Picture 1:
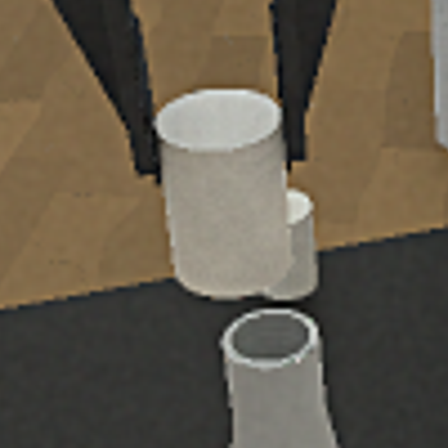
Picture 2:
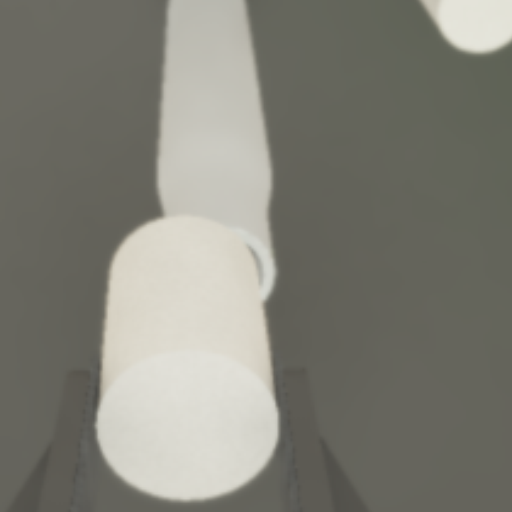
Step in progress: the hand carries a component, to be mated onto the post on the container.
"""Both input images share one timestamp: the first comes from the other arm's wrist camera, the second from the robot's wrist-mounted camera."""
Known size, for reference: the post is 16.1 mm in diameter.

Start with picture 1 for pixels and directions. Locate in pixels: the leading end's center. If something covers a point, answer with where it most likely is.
[233, 264]

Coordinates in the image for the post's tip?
[270, 336]

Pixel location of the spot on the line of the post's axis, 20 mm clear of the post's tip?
[258, 237]

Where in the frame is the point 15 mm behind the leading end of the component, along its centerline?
[225, 187]

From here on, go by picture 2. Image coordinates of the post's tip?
[218, 274]

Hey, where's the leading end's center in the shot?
[183, 279]

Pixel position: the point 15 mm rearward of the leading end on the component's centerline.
[185, 352]

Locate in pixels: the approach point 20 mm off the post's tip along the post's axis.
[222, 366]

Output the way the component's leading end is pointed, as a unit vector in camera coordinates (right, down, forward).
[0.00, -0.31, 0.95]

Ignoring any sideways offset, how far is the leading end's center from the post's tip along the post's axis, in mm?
10.7 mm

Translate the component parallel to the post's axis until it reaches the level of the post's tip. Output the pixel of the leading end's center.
[184, 235]

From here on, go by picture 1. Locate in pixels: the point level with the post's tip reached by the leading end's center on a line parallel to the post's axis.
[240, 316]

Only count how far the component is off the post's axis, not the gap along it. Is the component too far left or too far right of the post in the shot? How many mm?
Left, 4.5 mm

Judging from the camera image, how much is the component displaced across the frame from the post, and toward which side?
4.5 mm toward the left

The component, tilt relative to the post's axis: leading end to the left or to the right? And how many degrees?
1.3 degrees left

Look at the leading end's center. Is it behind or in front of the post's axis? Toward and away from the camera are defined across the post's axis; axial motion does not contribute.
behind

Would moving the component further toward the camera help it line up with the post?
Yes
